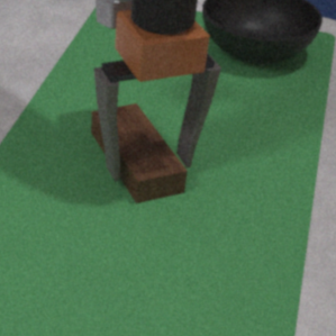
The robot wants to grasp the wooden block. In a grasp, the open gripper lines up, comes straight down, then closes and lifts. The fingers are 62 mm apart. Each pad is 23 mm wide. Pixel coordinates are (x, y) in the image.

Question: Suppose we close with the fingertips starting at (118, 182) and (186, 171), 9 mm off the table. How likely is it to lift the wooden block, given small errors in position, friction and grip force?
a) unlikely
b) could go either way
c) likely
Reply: c
